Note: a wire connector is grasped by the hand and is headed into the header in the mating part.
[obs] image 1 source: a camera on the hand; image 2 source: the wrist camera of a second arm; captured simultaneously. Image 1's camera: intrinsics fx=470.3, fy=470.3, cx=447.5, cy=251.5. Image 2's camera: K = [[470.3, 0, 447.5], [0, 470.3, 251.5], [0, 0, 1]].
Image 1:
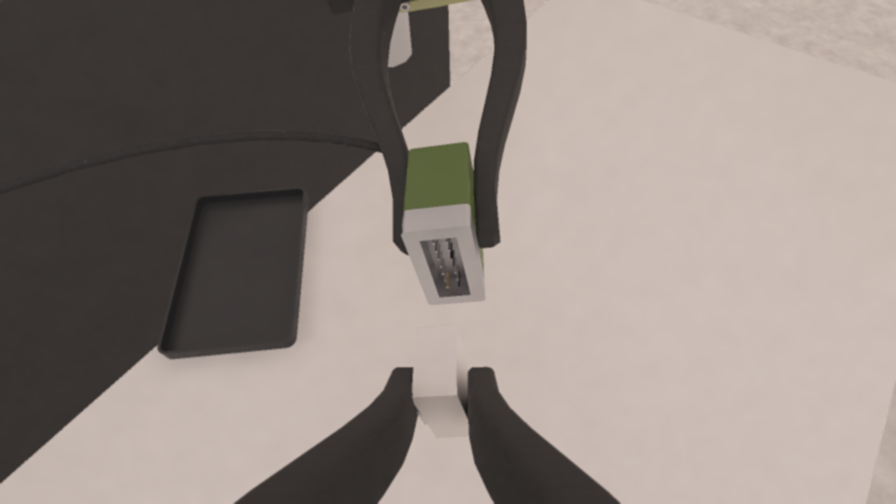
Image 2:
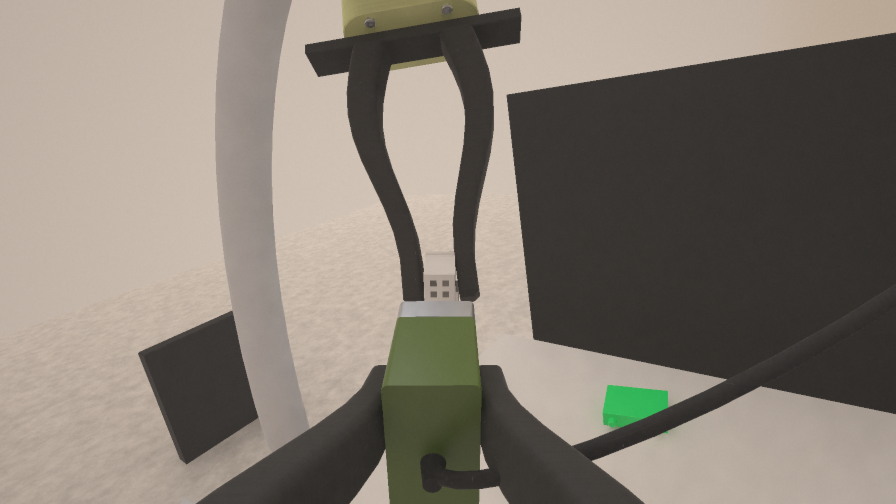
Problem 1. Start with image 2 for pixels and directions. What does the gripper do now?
It's lined up and straight, so push it straight in.
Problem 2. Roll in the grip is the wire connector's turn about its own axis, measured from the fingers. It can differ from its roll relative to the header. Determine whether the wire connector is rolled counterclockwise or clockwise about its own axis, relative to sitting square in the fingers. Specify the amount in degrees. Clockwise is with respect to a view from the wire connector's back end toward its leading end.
8 degrees counterclockwise
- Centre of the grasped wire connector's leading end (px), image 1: (446, 351)
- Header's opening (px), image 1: (447, 270)
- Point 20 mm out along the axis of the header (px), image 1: (446, 324)
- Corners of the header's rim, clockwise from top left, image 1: (419, 241), (456, 237), (470, 295), (439, 297)
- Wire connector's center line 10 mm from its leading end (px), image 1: (446, 384)
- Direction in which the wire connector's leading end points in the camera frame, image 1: [0.01, -0.80, 0.60]
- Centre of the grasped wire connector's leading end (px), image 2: (440, 315)
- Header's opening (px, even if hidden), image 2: (438, 364)
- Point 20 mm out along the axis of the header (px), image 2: (439, 329)
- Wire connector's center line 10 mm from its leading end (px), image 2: (440, 302)
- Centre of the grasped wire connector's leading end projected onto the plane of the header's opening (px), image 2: (437, 364)
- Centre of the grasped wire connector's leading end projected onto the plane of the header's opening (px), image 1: (447, 269)
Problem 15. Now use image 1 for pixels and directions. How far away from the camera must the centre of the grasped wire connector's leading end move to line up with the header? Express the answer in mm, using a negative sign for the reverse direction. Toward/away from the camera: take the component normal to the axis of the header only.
0.2
